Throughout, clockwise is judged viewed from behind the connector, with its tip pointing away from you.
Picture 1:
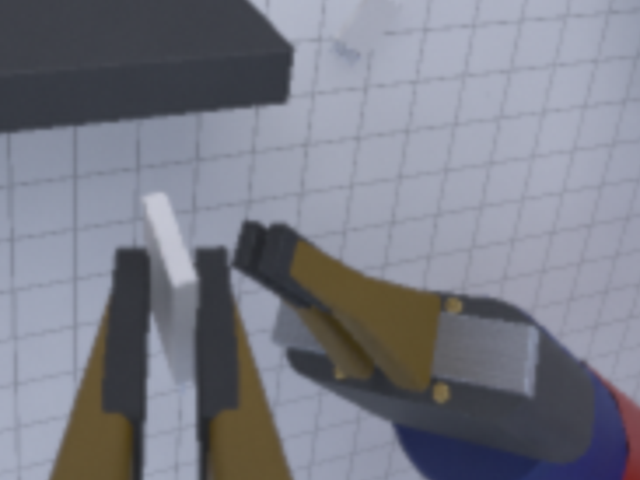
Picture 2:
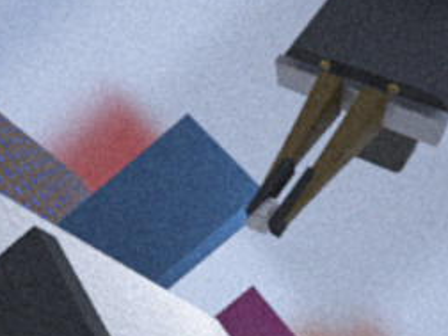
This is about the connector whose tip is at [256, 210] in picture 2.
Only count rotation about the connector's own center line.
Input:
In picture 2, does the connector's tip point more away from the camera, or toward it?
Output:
toward

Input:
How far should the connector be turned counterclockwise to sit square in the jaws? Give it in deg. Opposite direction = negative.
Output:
-17

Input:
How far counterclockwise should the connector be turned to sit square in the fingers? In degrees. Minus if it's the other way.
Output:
-17
